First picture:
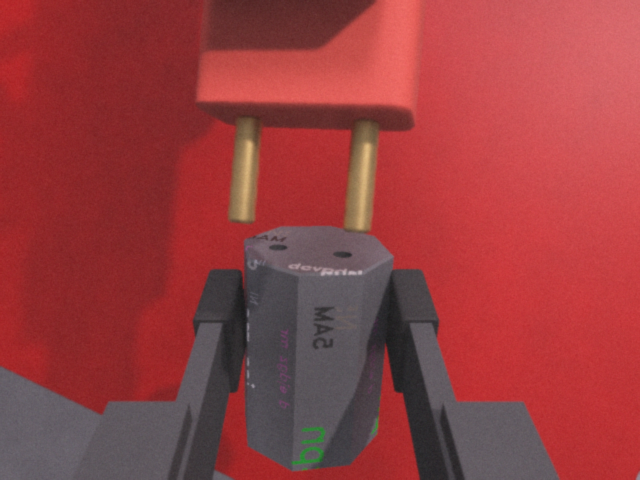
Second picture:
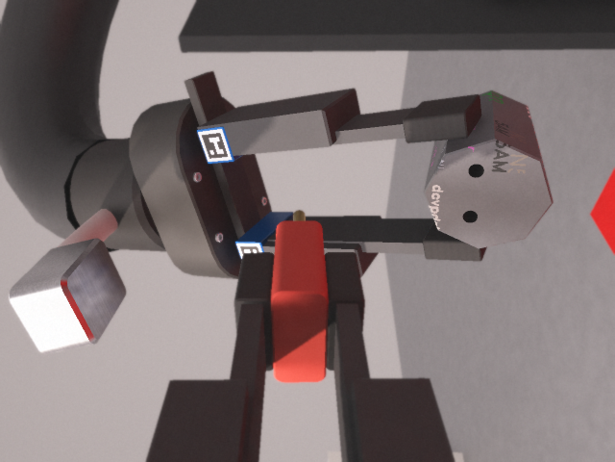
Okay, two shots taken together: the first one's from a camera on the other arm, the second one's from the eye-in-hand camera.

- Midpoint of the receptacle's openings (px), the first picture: [309, 250]
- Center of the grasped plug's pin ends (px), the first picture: [297, 227]
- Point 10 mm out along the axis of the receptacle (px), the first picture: [311, 217]
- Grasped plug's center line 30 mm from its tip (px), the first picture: [313, 37]
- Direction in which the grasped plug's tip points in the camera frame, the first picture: [-0.09, 1.00, 0.01]
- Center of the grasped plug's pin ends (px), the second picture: [299, 237]
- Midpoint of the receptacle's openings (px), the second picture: [473, 194]
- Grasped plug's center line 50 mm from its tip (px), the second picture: [299, 325]
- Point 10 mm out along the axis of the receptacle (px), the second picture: [472, 207]
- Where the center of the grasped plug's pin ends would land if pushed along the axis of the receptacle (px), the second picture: [317, 205]
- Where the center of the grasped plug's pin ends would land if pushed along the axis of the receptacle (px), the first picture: [292, 368]

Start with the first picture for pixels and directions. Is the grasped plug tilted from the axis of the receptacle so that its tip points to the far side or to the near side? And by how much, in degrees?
Near side, 17.7°

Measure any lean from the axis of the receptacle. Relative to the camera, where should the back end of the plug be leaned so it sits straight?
Toward the camera

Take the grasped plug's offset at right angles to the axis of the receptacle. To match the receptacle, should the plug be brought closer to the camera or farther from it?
Farther

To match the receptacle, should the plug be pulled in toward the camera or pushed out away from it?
Pushed out

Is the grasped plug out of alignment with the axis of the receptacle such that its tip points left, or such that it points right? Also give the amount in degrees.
Left, 2.8°

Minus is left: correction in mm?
3 mm

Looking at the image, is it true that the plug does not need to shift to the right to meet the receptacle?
No

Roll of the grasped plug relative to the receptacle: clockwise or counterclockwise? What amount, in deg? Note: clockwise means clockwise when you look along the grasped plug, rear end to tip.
Clockwise, 3.4°

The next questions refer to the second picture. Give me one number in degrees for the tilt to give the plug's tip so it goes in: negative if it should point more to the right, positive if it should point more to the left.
-17.0°
